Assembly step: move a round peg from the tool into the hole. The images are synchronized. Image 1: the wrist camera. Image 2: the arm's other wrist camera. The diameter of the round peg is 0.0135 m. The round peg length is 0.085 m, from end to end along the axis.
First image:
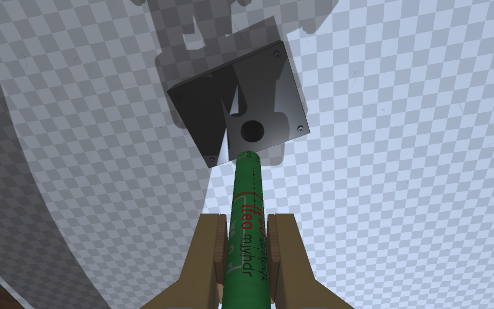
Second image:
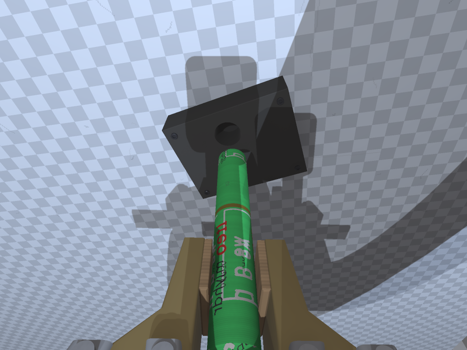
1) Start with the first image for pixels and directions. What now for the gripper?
Move the round peg 3 mm right and 4 mm closer to the camera. Then slide it straight in.
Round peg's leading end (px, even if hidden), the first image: [248, 160]
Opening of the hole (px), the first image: [252, 131]
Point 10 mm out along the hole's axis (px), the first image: [252, 137]
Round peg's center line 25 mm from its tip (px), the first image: [248, 186]
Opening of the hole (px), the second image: [227, 134]
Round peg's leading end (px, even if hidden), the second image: [232, 158]
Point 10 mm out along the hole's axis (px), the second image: [227, 143]
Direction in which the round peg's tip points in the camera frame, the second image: [-0.01, -0.62, 0.78]
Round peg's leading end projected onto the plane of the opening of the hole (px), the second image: [232, 127]
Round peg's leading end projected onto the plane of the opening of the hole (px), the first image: [248, 137]
